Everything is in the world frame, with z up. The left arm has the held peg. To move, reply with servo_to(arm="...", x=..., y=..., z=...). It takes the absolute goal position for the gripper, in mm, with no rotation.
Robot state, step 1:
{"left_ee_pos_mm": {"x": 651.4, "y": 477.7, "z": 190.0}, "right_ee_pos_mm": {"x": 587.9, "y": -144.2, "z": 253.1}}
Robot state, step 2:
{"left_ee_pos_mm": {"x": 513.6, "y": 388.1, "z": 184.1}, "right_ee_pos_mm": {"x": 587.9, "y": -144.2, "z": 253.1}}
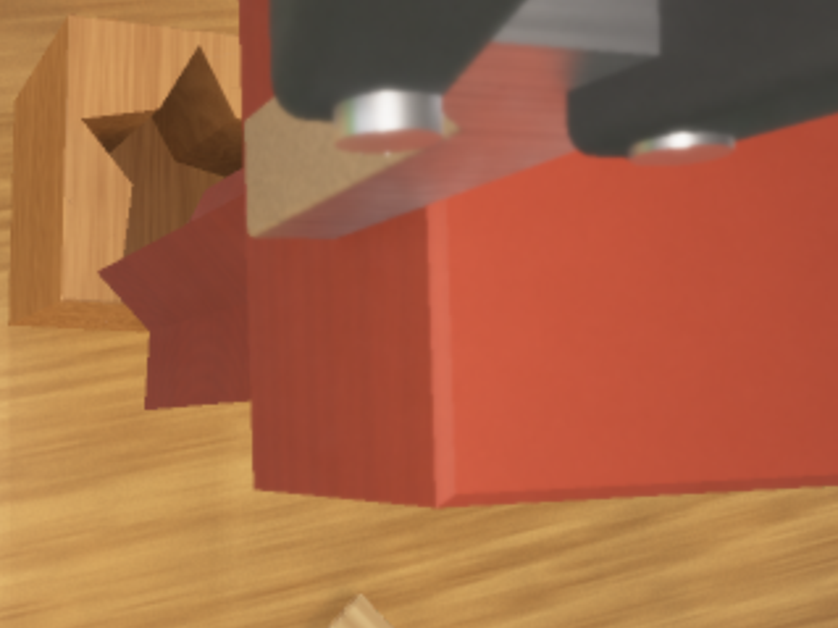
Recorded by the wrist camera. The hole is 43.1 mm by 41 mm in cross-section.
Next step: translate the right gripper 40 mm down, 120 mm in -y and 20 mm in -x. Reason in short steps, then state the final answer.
Now at {"x": 587.9, "y": -144.2, "z": 253.1}
Move by {"x": -20.0, "y": -120.0, "z": -40.0}
x: 587.9 - 20.0 = 567.9
y: -144.2 - 120.0 = -264.2
z: 253.1 - 40.0 = 213.1
Answer: servo_to(arm="right", x=567.9, y=-264.2, z=213.1)
